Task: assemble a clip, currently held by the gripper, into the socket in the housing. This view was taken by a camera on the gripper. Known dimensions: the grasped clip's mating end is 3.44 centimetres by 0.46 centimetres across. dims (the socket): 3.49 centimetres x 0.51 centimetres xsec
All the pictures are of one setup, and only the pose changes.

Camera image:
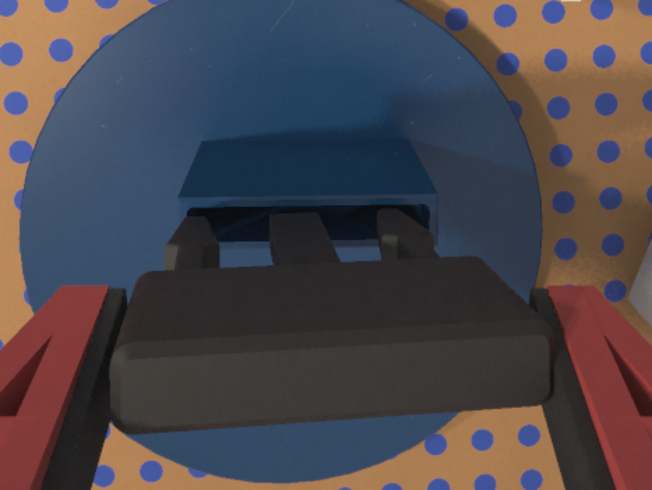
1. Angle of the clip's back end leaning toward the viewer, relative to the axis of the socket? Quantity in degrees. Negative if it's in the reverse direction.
6
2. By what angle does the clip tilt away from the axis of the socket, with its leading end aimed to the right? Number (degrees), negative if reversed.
-5
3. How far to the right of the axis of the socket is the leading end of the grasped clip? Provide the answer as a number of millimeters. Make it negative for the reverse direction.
-2

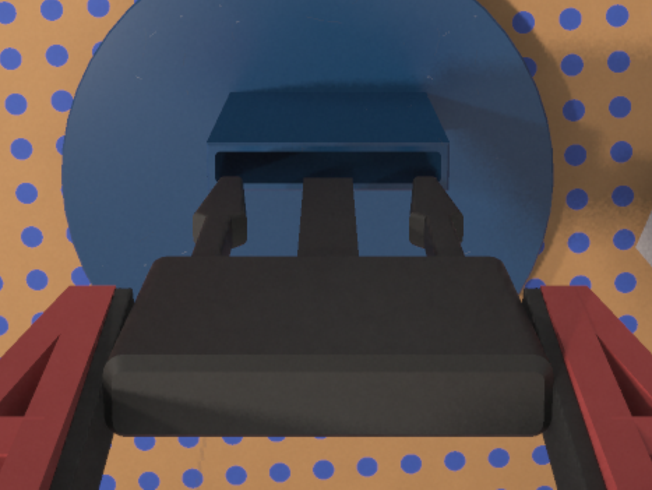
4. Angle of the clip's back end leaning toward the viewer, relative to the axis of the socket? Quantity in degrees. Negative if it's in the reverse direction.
0
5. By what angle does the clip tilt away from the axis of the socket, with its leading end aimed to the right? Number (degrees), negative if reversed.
0
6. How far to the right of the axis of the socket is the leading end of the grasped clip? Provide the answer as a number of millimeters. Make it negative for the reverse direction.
0

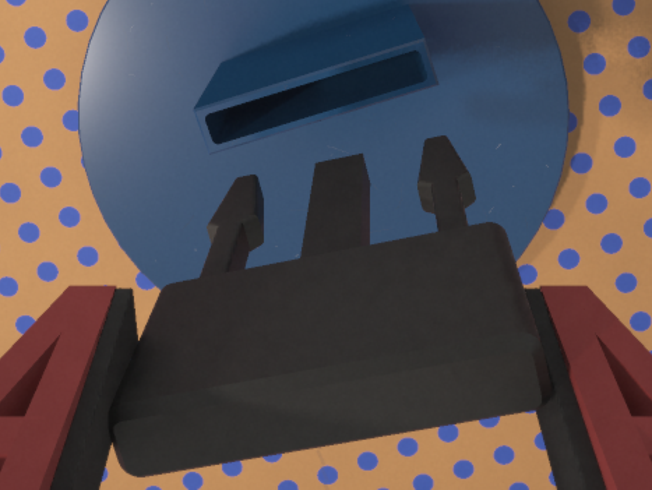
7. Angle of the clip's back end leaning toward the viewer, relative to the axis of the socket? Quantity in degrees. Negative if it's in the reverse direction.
-4
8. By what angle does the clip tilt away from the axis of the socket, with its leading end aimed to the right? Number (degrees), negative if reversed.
2
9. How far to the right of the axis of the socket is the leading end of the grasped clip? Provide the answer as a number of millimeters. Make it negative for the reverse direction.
4

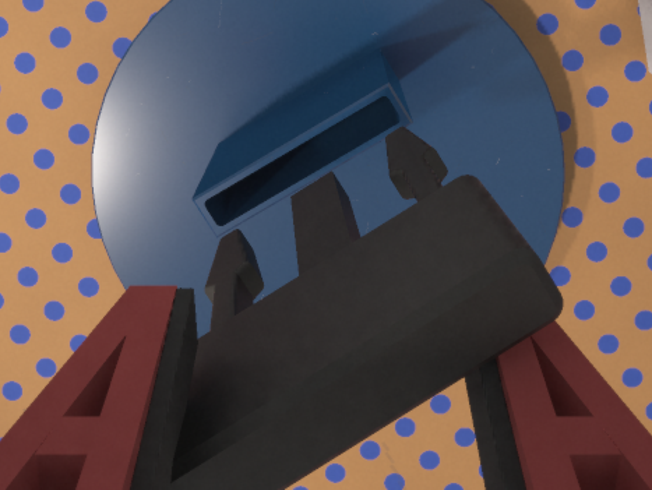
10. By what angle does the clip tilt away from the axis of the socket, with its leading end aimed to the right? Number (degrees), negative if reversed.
-5
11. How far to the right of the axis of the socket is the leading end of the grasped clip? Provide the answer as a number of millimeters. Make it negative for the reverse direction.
3

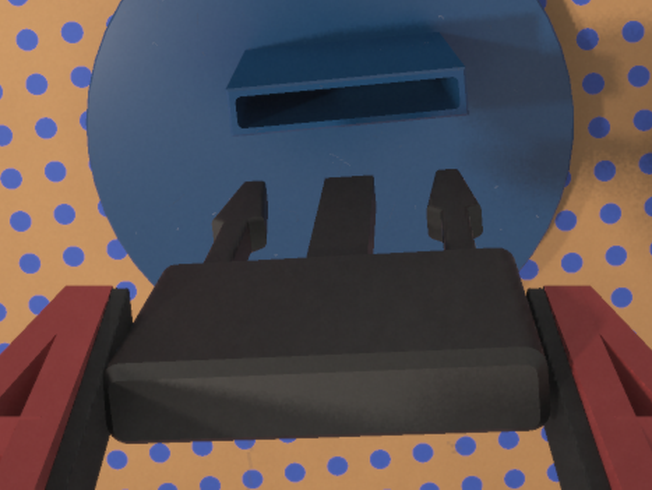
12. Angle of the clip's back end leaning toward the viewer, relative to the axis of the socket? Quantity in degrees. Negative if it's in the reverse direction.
0
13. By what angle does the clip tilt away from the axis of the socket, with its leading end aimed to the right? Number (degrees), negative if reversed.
5

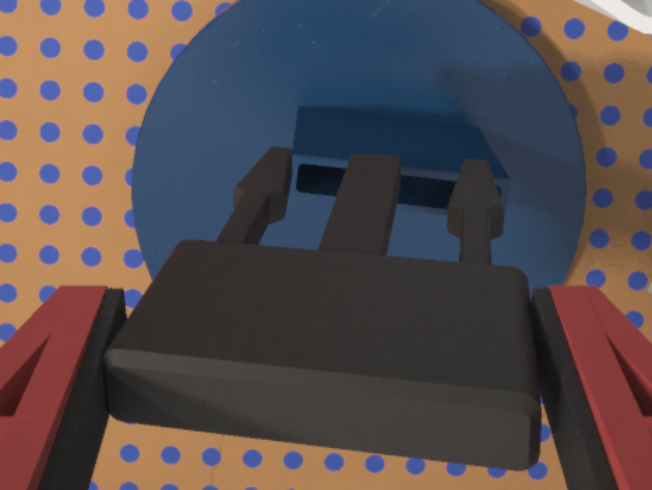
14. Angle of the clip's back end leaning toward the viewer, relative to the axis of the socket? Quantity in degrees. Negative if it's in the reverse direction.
-4
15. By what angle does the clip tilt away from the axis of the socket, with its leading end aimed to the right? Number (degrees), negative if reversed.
11
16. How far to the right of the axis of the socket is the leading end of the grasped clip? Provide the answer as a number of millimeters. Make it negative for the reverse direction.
-3

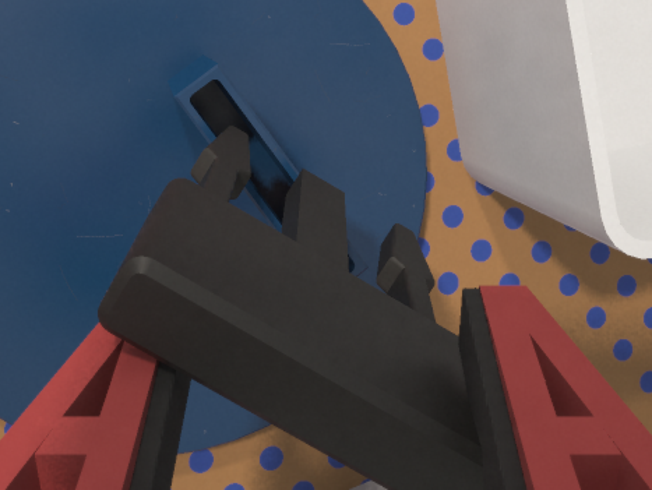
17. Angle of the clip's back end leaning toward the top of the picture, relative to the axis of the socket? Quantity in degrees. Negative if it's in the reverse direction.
-9
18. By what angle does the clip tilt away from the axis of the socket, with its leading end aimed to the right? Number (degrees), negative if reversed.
12
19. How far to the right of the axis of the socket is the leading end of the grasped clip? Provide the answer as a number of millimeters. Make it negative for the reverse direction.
6

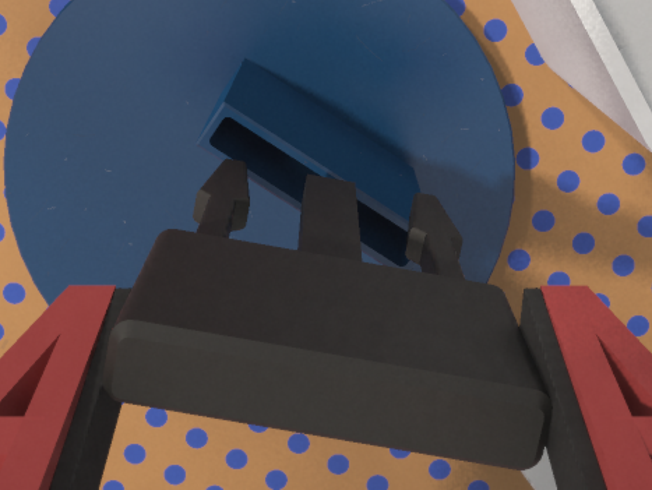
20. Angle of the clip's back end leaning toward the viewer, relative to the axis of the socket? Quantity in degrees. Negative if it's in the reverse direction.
0
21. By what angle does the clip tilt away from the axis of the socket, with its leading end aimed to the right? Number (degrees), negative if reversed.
0
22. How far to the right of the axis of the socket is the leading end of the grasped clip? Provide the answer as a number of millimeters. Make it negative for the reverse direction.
2
